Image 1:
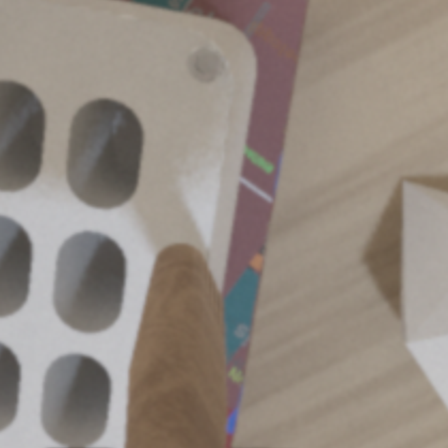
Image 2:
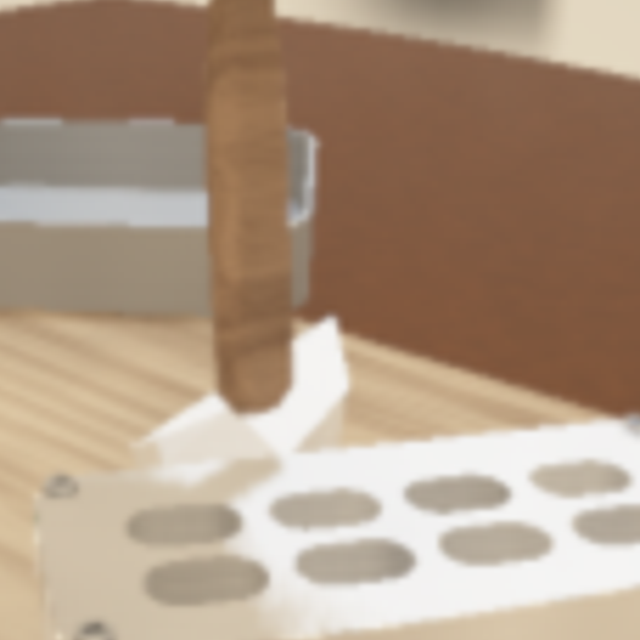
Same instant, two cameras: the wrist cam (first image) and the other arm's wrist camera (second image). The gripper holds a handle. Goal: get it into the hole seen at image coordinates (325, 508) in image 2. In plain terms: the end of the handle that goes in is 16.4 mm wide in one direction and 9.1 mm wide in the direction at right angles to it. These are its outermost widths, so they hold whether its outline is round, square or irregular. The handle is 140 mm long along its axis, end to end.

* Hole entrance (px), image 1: (89, 283)
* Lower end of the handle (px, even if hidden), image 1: (189, 280)
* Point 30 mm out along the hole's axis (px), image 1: (38, 341)
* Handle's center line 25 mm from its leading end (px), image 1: (185, 328)
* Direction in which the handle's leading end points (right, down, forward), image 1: [-0.16, -0.26, 0.95]
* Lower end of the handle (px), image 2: (257, 409)
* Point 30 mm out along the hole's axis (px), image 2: (332, 347)
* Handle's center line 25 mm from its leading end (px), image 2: (251, 272)
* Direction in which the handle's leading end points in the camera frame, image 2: [0.01, 0.96, 0.30]
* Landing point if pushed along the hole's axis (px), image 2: (256, 461)
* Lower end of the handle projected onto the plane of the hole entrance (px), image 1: (198, 263)
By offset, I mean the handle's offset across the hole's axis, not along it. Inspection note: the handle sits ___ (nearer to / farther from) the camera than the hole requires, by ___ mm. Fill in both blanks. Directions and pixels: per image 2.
Farther from, 16.7 mm
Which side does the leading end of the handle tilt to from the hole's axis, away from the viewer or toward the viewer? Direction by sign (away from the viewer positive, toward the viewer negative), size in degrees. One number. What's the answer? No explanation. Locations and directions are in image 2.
-6.6
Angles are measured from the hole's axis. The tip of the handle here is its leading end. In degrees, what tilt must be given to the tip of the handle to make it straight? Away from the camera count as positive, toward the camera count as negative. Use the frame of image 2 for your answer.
+6.6°
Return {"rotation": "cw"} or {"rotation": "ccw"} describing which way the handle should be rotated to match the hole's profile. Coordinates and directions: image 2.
{"rotation": "cw"}
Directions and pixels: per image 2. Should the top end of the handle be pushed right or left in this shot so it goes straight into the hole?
Right.
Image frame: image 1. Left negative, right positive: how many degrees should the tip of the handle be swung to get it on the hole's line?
7.7°
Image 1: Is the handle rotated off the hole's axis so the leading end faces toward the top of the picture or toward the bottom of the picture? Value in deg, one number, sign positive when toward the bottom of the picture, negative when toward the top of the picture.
0.5
